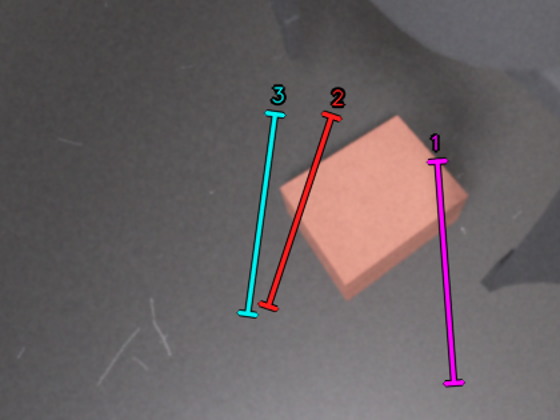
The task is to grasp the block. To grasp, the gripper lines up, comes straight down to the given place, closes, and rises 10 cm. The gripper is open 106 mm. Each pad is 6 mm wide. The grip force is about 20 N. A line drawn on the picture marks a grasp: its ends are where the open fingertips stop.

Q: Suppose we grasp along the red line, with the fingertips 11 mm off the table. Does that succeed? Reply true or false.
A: false
